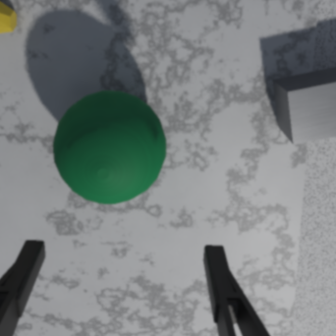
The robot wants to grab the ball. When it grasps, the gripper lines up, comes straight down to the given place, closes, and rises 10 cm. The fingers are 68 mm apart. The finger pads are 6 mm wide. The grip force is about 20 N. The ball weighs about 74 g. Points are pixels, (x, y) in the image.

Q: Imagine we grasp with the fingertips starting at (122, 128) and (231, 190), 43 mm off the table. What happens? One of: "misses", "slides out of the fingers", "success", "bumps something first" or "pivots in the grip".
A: bumps something first
